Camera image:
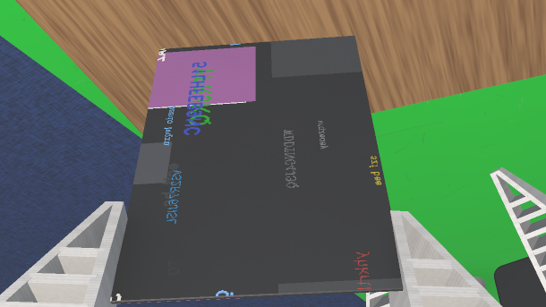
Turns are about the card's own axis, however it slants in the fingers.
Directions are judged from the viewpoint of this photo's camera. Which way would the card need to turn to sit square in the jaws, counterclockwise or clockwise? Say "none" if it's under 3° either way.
clockwise
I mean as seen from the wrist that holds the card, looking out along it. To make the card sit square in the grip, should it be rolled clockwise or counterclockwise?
clockwise
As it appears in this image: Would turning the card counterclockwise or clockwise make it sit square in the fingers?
clockwise
